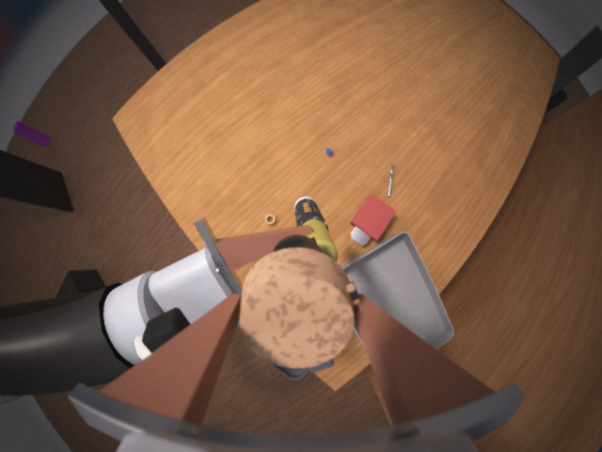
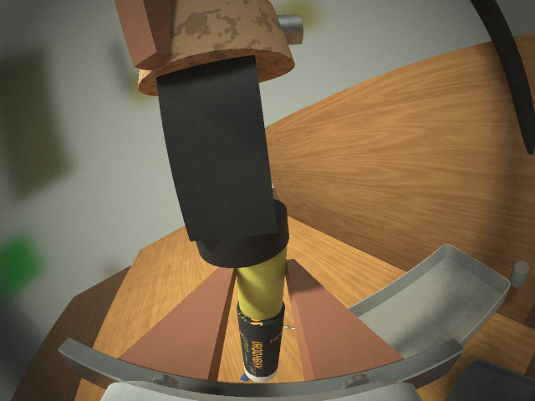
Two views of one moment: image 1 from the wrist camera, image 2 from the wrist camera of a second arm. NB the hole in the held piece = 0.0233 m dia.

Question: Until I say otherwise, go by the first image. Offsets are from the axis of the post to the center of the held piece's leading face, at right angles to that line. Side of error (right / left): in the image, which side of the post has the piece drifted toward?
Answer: Left
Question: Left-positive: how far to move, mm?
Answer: -14.7 mm
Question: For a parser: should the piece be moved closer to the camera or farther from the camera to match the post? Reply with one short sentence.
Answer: It should be moved farther from the camera.
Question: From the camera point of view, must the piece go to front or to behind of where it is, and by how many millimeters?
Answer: To behind, 3.0 mm
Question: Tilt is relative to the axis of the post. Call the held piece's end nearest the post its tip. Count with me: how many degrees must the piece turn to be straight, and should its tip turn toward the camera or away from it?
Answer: 8 degrees, toward the camera.
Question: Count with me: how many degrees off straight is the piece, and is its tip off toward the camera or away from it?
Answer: 8 degrees, away from the camera.
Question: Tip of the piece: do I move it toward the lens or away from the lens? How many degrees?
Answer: Toward the lens, 8°
